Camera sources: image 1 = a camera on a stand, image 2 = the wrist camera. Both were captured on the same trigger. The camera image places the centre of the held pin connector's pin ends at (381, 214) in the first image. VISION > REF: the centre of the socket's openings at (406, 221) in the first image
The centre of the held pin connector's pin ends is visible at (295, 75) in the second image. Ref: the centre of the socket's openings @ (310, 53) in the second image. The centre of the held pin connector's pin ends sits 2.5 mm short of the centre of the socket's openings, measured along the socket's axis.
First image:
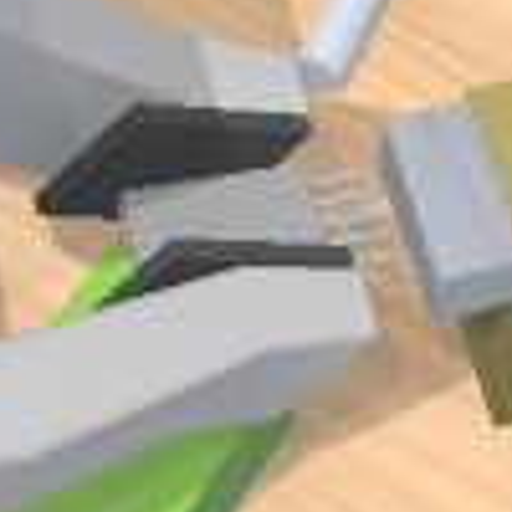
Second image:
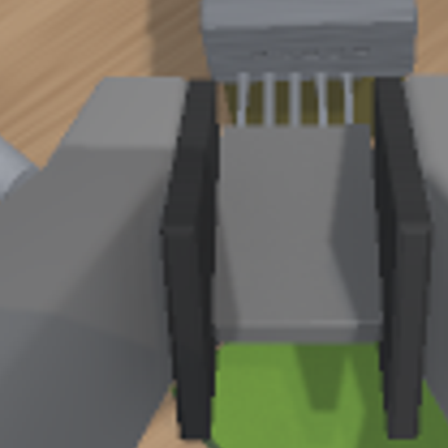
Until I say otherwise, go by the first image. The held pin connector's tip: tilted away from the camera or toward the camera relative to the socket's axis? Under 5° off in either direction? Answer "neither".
Away
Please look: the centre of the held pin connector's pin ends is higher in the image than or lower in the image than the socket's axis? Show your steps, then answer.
Tip at (381, 214), socket at (406, 221)
Gap along the axis ≈ 2.5 mm
Pushed straight in, it lands at (402, 209)
Its miss has a component of 12.6 px up in the image
Scale that way ≈ 9.05 px/mm
Offset = 12.6 / 9.05 = 1.4 mm
Final answer: Higher
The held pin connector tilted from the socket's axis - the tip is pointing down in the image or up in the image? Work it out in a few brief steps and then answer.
Tip at (381, 214)
20 mm back along its center line: (214, 241)
If it were straight, that would be at (210, 259)
The difference has a component of 15.8 px up in the image
At about 9.19 px/mm, that's 15.8 / 9.19 = 1.7 mm
Its tail end leans asin(1.7 / 20) = 5° that way, so its tip points down in the image
Final answer: Down
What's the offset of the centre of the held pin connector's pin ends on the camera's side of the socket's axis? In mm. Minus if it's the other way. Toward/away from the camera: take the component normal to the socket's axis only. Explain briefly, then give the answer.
The first image: tip at (381, 214), socket at (406, 221)
The second image: tip at (295, 75), socket at (310, 53)
Let g be the gap along the axis, d the offset away from the first image's camera, and s the offset downward in the first image
s ≈ -1.4 mm
In the first image it looks 2.6 mm out along the axis: 0.98 g + 0.2 d = 2.6
In the second image it looks -1.6 mm across the axis (right is positive): -0.42 d + 0.91 s = -1.6
Solving: g = 2.5 mm, d = 0.8 mm
Final answer: -0.8
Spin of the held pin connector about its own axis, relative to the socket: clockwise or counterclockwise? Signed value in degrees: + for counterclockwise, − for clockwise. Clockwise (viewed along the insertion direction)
-2
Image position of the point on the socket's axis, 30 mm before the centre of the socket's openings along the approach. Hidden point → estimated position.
(148, 288)
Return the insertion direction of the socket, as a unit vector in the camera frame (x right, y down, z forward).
[0.94, -0.19, 0.27]
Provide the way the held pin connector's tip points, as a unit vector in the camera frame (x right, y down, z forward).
[0.91, -0.06, 0.41]
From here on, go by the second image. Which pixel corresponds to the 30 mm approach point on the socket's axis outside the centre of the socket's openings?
(320, 340)
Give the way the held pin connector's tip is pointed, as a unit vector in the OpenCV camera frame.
[-0.02, -0.69, 0.73]
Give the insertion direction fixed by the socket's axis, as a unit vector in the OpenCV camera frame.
[-0.03, -0.81, 0.58]
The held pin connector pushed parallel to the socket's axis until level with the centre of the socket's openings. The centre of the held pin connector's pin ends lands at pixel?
(294, 54)
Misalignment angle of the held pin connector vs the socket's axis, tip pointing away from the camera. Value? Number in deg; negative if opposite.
11
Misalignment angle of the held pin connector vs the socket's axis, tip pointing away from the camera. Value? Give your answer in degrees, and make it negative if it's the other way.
11
